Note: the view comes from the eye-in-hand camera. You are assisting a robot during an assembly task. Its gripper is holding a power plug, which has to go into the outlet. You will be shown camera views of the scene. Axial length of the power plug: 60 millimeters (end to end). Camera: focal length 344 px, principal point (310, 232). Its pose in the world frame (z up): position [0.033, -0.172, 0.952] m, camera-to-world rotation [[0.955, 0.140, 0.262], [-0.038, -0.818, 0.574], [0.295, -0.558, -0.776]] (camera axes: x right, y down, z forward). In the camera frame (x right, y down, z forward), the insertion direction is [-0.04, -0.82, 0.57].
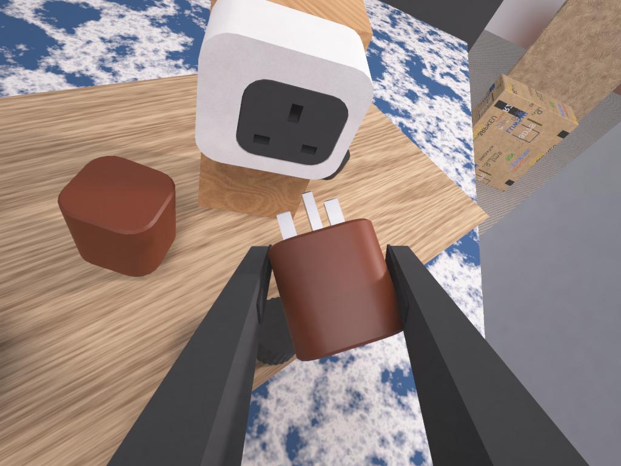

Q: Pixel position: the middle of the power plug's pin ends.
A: (306, 200)

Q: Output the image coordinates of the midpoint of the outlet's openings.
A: (290, 128)

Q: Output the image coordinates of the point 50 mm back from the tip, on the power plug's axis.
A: (342, 316)

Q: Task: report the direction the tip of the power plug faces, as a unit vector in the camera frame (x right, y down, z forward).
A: [-0.28, -0.94, 0.20]

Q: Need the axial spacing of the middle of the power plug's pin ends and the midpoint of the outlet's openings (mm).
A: 27.4 mm

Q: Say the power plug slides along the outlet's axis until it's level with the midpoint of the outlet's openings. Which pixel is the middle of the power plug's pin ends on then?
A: (304, 156)

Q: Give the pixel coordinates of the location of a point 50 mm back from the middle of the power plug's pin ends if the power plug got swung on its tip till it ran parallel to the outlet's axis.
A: (311, 312)

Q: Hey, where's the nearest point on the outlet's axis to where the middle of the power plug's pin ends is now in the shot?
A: (291, 173)

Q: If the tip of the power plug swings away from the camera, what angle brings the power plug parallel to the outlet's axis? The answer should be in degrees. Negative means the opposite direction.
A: 22.5

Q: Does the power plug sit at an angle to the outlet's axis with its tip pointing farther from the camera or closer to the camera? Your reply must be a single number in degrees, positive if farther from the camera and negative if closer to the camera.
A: -22.5

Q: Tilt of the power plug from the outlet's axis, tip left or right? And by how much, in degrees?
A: Left, 14.7°

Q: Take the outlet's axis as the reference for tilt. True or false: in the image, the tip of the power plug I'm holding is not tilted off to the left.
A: False

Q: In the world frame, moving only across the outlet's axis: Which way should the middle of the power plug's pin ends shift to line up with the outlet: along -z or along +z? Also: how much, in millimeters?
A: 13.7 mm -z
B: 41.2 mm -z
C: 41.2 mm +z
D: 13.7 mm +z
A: D

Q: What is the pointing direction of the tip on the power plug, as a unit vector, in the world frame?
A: [-0.35, 0.89, 0.28]

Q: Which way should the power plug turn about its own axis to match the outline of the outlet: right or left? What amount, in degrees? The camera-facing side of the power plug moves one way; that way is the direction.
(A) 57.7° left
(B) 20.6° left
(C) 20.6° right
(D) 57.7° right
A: C

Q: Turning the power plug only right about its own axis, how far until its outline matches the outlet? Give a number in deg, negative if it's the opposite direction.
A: 20.6

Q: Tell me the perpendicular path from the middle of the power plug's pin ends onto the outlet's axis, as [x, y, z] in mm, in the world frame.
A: [-10.3, 0.0, 13.7]

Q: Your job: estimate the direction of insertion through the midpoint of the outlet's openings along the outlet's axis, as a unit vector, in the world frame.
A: [0.00, 1.00, 0.00]

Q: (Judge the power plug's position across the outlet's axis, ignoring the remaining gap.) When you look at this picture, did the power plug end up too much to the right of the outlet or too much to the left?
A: right

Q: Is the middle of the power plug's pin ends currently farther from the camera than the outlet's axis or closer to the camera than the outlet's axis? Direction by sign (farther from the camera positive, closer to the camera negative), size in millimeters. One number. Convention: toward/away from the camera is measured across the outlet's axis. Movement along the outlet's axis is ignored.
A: 16.0

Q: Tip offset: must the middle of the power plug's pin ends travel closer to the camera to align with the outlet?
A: Yes
